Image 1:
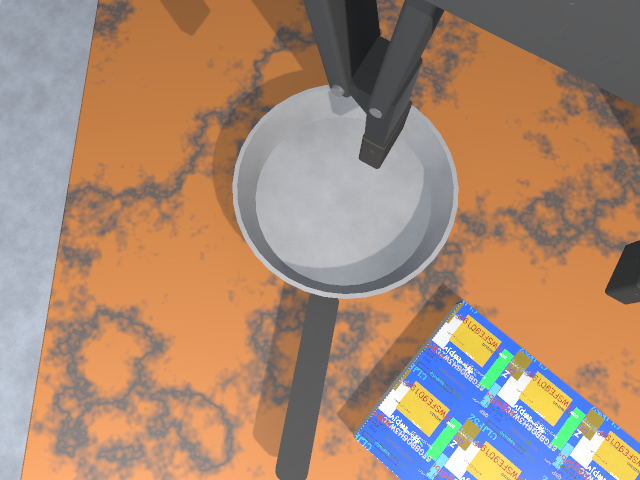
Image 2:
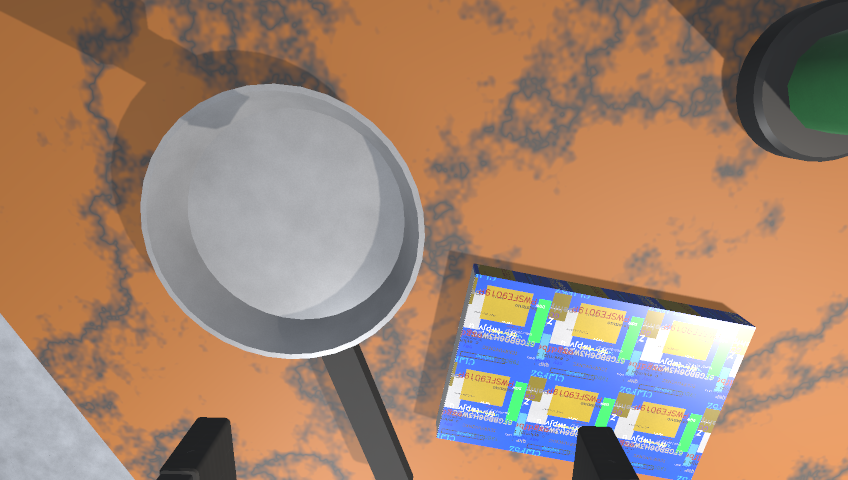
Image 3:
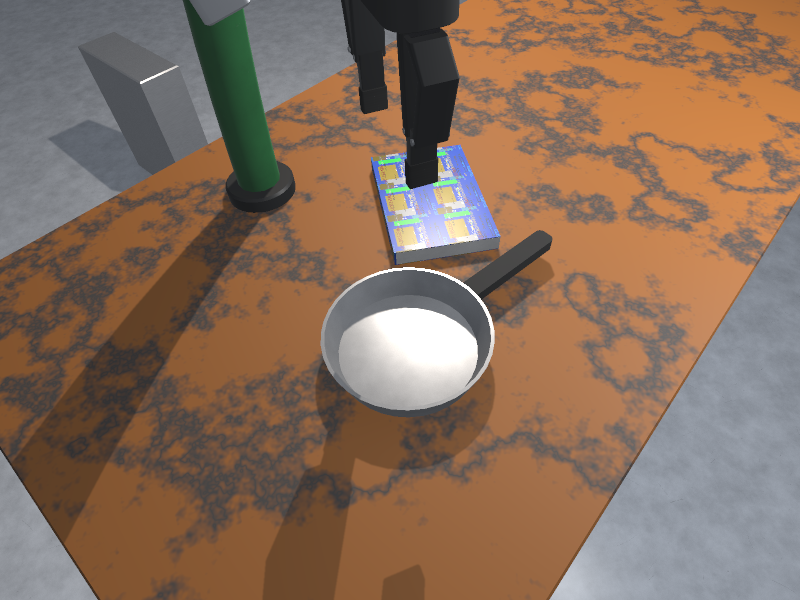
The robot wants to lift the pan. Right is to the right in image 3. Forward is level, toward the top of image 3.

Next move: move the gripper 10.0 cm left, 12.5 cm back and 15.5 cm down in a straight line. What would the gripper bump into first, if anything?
Nothing
